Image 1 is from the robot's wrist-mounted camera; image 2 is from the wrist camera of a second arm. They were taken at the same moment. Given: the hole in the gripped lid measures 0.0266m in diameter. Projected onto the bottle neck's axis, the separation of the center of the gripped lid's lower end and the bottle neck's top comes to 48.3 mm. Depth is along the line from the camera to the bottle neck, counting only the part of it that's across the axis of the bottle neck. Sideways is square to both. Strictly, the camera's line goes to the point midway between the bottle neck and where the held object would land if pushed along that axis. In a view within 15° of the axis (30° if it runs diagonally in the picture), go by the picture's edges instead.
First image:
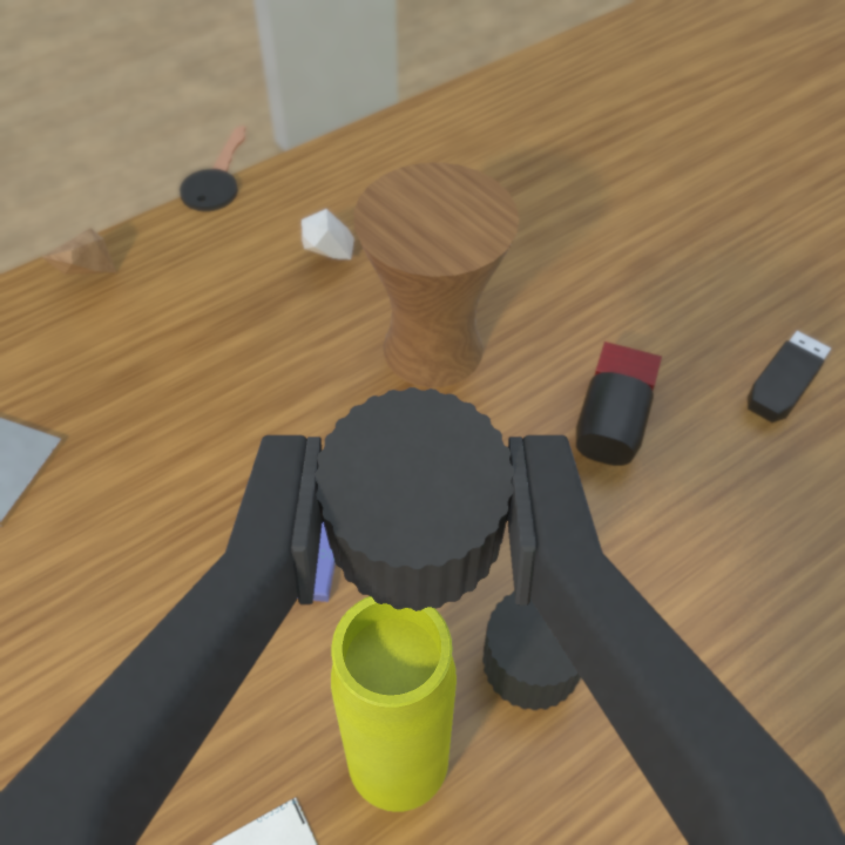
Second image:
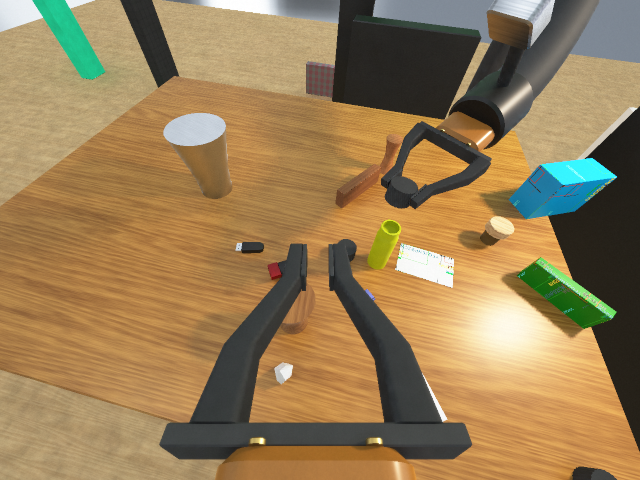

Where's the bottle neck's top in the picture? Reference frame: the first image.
[391, 646]

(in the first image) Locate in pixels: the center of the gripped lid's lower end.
[415, 524]

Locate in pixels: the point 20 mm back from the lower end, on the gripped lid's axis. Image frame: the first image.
[414, 477]

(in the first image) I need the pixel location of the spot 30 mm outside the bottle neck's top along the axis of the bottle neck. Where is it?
[388, 586]

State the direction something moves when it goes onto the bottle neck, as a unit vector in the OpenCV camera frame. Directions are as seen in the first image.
[-0.01, 0.58, 0.82]

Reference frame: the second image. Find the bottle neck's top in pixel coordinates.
[391, 227]

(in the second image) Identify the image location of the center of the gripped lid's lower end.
[397, 199]

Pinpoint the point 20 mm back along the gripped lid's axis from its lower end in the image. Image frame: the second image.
[404, 185]

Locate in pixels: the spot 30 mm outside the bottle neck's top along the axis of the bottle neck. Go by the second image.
[398, 211]

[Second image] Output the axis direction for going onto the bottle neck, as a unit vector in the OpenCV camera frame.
[-0.05, 0.59, 0.81]

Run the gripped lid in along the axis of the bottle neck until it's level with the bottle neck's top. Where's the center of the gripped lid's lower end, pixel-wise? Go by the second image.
[386, 225]

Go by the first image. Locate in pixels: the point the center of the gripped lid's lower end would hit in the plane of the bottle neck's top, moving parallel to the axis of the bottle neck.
[415, 632]

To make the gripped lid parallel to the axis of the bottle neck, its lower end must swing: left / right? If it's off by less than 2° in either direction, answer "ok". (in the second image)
right

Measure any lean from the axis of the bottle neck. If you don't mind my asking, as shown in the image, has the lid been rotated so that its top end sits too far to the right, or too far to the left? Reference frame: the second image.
Its top end sits 3.1° too far to the right.

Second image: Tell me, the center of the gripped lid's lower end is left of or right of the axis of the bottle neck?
left

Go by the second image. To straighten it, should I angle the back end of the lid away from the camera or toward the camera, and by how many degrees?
Toward the camera, 6.6 degrees

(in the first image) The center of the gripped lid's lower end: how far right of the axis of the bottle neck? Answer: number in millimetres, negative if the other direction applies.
+5

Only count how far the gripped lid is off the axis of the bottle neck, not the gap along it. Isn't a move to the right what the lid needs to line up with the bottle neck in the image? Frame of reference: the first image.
No

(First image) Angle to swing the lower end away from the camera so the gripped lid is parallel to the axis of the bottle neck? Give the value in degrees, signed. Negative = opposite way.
-7.2

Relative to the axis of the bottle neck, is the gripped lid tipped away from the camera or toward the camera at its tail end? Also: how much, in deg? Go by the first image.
toward, 7.2°

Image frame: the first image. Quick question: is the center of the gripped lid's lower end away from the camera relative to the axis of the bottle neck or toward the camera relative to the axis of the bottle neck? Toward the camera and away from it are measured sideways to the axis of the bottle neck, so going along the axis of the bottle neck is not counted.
away

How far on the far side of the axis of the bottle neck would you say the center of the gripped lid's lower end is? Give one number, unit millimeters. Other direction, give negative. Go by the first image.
+3
